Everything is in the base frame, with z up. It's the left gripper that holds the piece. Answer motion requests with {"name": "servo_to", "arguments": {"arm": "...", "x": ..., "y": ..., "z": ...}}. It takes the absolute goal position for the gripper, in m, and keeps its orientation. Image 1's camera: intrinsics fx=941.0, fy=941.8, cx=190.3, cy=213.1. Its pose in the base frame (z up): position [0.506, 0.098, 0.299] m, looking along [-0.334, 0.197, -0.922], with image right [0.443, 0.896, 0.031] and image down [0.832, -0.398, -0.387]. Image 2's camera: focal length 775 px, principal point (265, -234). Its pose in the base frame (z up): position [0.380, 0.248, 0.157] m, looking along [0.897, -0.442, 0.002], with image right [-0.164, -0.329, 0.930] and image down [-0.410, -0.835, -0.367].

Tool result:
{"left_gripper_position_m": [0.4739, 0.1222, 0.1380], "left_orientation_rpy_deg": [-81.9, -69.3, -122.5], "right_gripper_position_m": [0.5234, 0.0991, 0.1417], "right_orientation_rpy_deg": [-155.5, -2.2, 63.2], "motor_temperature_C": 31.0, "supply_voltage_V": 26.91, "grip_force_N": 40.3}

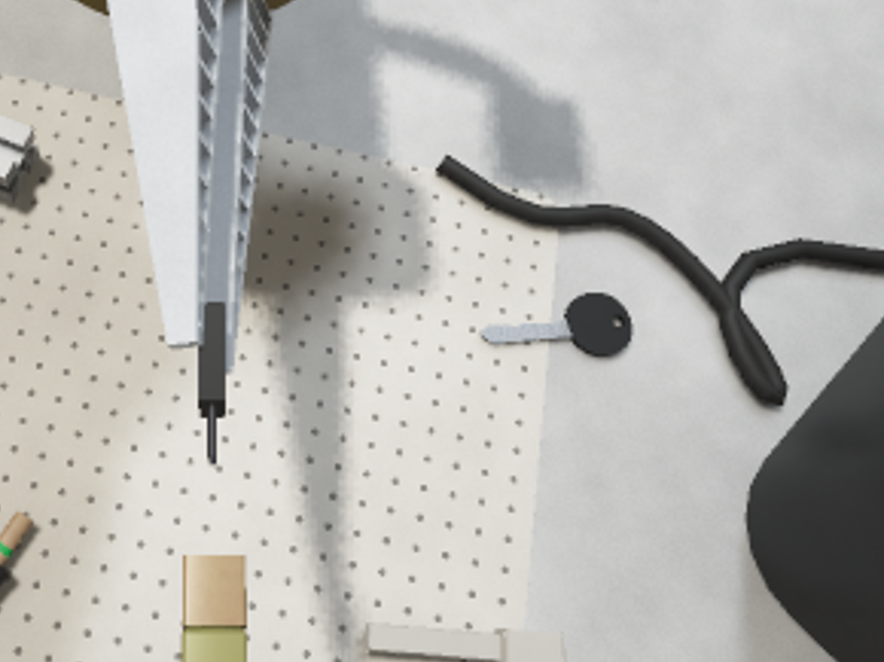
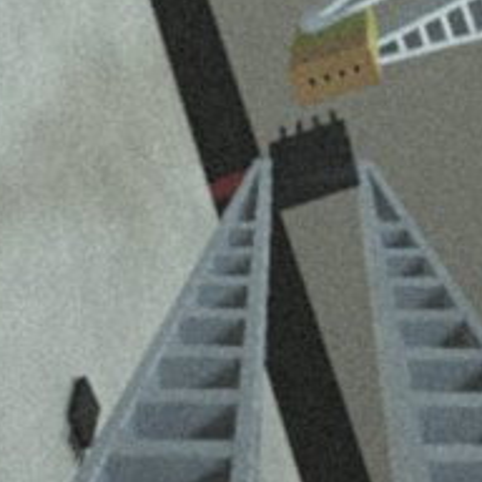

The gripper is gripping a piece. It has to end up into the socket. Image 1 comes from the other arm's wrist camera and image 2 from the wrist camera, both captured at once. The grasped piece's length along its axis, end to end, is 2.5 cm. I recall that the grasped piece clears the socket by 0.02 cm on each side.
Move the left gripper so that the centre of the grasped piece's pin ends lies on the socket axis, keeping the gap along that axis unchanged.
{"name": "servo_to", "arguments": {"arm": "left", "x": 0.4733, "y": 0.1224, "z": 0.1431}}

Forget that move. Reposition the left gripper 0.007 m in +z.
{"name": "servo_to", "arguments": {"arm": "left", "x": 0.4739, "y": 0.1222, "z": 0.1450}}
